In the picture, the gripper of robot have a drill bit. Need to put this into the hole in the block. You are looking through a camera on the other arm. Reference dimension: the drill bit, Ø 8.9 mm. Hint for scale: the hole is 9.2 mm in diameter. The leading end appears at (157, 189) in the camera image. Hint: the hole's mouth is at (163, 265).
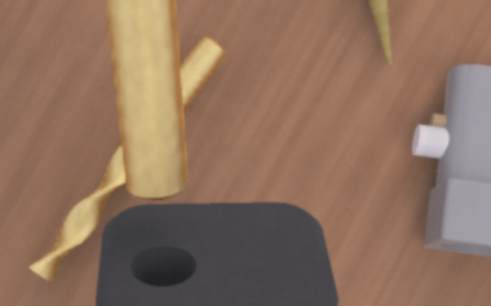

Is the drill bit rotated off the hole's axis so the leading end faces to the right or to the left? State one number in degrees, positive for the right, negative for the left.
3
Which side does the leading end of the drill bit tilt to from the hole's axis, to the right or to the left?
Right
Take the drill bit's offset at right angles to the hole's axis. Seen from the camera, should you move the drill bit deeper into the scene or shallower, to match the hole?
Shallower
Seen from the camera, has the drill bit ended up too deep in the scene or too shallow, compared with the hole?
Too deep
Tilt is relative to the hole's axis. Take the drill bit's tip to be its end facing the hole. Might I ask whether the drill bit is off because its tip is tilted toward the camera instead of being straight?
Yes
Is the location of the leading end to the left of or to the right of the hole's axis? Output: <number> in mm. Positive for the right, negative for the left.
0
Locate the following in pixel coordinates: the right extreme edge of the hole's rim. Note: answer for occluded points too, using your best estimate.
(196, 264)
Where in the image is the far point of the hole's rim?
(162, 246)
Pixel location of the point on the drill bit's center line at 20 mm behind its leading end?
(145, 52)
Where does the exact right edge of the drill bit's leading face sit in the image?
(182, 187)
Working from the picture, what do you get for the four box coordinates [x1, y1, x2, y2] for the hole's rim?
[130, 246, 196, 286]
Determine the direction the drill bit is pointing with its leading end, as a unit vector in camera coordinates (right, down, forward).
[0.05, 0.86, 0.52]
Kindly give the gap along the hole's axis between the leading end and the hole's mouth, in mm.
7 mm
